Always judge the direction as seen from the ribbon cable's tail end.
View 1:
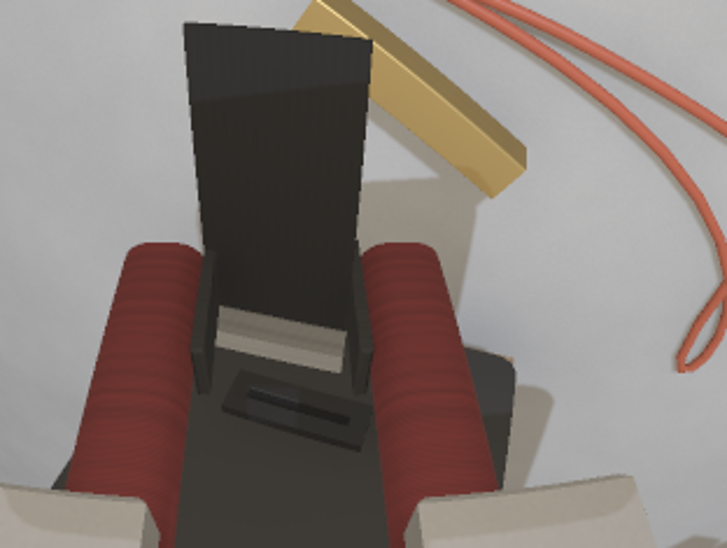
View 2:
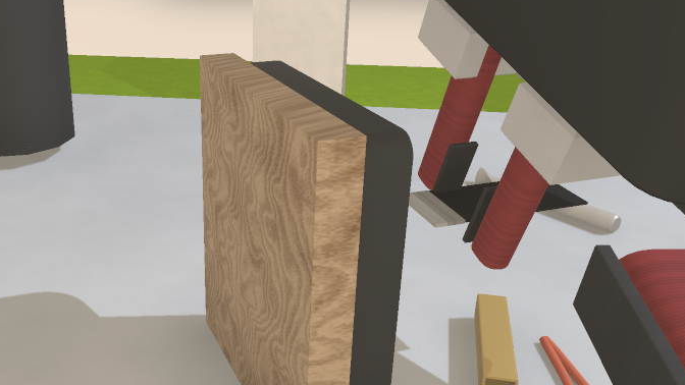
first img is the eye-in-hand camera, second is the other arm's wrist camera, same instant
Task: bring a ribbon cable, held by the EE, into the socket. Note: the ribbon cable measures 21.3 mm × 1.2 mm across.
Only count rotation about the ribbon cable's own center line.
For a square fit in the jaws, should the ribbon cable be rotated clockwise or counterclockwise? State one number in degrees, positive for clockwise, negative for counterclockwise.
-16
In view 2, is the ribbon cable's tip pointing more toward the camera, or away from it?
toward
